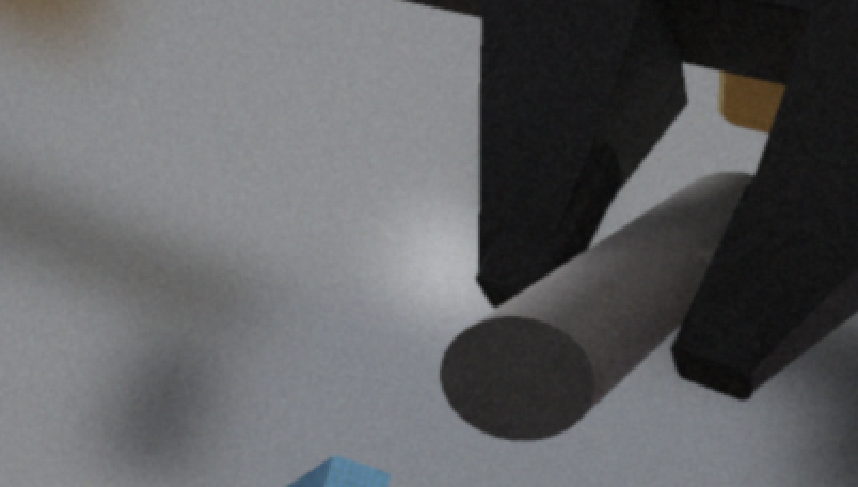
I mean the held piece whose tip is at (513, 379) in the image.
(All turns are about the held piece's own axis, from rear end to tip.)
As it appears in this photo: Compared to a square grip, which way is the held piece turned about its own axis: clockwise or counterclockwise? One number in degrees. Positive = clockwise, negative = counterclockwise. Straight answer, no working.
-31

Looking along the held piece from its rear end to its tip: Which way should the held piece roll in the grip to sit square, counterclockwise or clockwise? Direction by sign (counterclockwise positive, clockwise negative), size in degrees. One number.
31

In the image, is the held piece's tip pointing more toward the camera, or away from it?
toward

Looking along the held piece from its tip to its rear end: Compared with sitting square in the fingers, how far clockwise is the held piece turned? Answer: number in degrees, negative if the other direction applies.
-31
